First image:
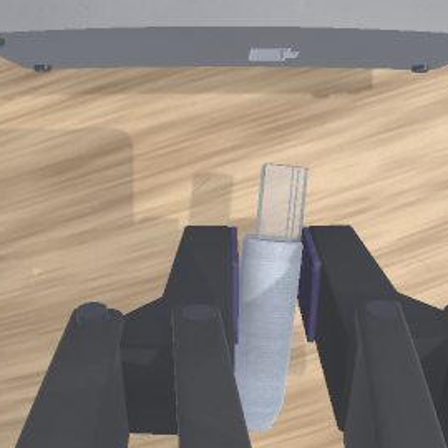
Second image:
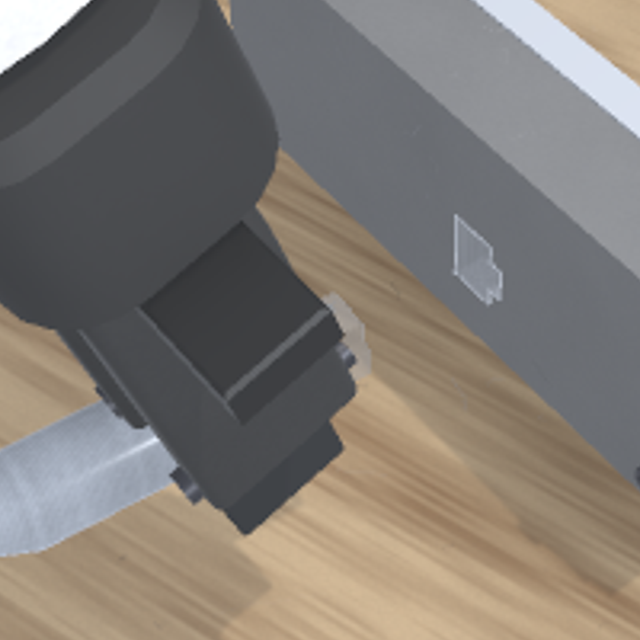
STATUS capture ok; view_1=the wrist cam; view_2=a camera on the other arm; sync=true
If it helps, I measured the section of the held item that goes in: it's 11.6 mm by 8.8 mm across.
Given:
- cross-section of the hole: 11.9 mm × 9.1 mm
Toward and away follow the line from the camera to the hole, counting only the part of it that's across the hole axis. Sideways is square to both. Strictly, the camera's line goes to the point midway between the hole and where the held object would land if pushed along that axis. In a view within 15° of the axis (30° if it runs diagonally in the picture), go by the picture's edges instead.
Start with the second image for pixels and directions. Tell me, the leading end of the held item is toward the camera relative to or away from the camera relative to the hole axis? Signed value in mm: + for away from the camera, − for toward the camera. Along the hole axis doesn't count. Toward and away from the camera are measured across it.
-4.6
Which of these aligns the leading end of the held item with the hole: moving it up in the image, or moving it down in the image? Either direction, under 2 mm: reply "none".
none
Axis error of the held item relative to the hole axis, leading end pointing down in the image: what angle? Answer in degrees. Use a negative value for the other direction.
5
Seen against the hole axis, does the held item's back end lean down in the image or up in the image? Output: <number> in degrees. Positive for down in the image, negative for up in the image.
-5
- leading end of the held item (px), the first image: (280, 165)
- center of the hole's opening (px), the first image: (268, 54)
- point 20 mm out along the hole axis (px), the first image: (268, 148)
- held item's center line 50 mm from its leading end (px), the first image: (254, 397)
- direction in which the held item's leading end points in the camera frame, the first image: [0.10, -0.99, 0.02]
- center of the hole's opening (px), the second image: (472, 260)
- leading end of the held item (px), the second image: (350, 334)
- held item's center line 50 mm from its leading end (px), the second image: (18, 501)
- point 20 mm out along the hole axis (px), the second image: (362, 331)
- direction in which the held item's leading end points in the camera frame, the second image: [0.84, -0.37, 0.39]
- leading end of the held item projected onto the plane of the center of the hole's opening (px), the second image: (482, 249)
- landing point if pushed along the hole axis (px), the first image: (279, 51)
